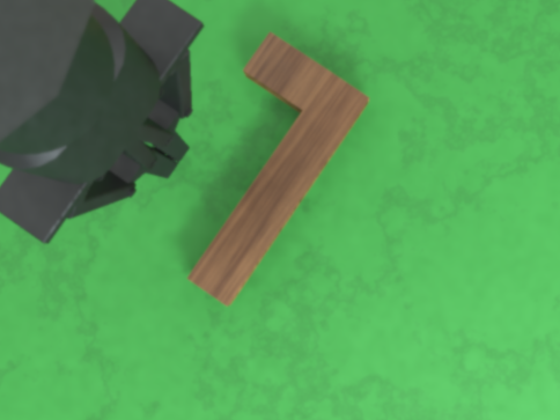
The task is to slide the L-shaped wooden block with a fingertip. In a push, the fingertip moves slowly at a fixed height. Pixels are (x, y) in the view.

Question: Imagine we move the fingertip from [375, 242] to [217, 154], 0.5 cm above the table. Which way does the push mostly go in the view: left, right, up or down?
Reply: left

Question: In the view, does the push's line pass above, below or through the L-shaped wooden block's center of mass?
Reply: Below it

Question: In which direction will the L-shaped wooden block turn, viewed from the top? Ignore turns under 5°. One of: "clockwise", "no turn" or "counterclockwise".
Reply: clockwise
